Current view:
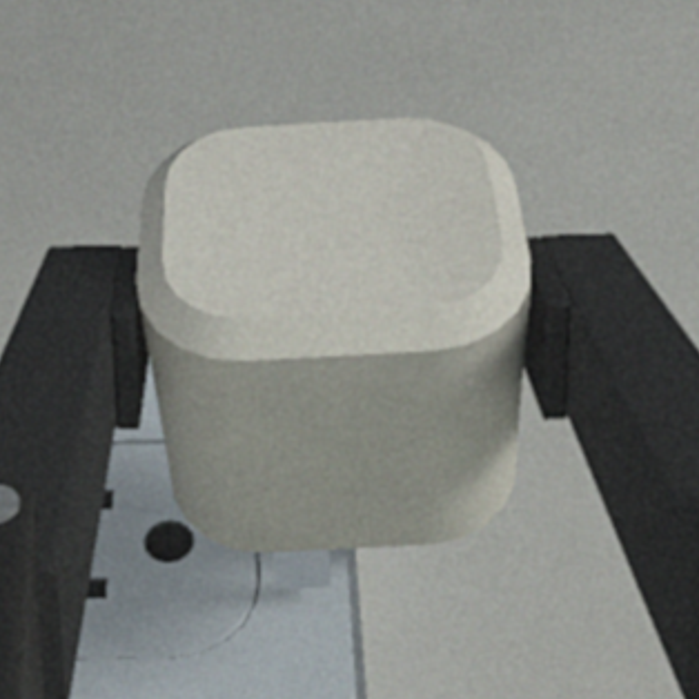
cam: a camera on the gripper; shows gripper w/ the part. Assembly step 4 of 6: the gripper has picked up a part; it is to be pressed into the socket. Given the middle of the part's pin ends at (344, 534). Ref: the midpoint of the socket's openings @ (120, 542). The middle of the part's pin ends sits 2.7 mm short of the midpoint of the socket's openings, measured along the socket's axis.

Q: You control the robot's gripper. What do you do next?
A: Tilt the part's top 3° to the right and 3° away from the viewer, pivoting on its lower end. Shift the part 26.9 mm to the left and 2.6 mm away from the viewer. Then slide it straight in.

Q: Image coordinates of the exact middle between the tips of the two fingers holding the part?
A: (331, 294)

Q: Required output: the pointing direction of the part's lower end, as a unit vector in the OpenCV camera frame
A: [0.07, 0.74, 0.67]

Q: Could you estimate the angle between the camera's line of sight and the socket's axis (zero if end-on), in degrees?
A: 36°

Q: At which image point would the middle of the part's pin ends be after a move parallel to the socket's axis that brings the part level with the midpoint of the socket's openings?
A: (344, 547)

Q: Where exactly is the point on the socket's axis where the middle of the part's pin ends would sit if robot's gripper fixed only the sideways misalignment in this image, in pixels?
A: (119, 528)
